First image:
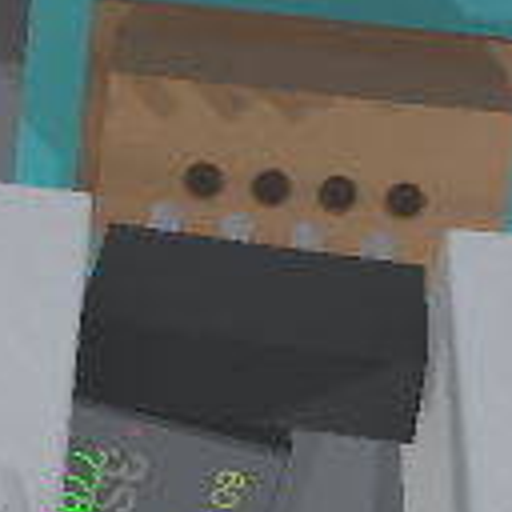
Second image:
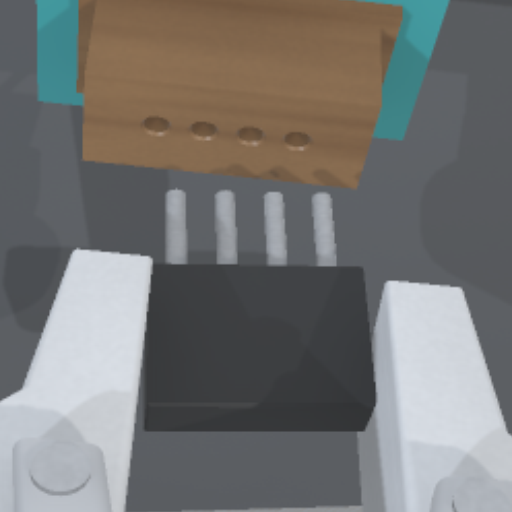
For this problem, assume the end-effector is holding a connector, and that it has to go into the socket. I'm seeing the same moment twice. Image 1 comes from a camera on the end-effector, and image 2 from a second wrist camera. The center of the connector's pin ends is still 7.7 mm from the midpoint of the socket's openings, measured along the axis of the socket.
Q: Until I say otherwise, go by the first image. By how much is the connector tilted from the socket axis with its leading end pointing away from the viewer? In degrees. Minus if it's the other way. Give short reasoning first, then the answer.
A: If it were straight, the connector would be seen about 24° from end-on
It's seen about 23° from end-on
Its rear end leans 24 - 23 = 1° toward the viewer, so its leading end points away from the viewer
Final answer: 1
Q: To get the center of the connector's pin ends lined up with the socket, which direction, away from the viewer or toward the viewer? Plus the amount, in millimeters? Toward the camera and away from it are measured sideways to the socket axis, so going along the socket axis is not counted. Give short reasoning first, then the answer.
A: The first image: leading end at [271, 229], socket at [304, 191]
The second image: leading end at [249, 196], socket at [227, 133]
Let g be the gap along the axis, d the offset away from the first image's camera, and s the offset to the right in the first image
s ≈ -2.8 mm
In the first image it looks 2.4 mm out along the axis: 0.39 g + 0.92 d + 0.02 s = 2.4
In the second image it looks 6.3 mm out along the axis: 0.81 g - 0.58 d + 0.1 s = 6.3
Solving: g = 7.7 mm, d = -0.6 mm
Final answer: 0.6 mm away
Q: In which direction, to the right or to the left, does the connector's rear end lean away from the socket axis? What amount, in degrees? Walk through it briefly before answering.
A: Leading end at [271, 229]
20 mm back along its center line: [252, 348]
If it were straight, that would be at [282, 355]
The difference has a component of 29.2 px to the left
At about 15.9 px/mm, that's 29.2 / 15.9 = 1.8 mm
Its rear end leans asin(1.8 / 20) = 5° that way, so its leading end points to the right
Final answer: 5 deg left
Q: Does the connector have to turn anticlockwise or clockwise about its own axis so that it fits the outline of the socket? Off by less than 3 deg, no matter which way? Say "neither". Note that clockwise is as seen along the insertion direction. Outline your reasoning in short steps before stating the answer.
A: Across its leading end, its midline runs from [153, 212] to [388, 245]
Matched to the socket, that would run from [153, 212] to [388, 245]
So it's rolled about 0°
Final answer: neither
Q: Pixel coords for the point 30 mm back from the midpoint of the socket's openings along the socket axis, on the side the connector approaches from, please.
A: [329, 375]
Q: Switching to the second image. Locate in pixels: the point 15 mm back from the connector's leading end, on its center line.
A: [255, 326]
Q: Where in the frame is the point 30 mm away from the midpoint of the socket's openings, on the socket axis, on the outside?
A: [206, 391]
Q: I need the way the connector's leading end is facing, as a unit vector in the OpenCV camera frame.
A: [-0.06, -0.78, 0.62]
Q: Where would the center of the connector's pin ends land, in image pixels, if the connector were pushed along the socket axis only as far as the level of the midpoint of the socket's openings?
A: [253, 136]
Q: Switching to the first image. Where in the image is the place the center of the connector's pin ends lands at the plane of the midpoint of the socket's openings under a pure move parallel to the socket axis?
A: [267, 188]
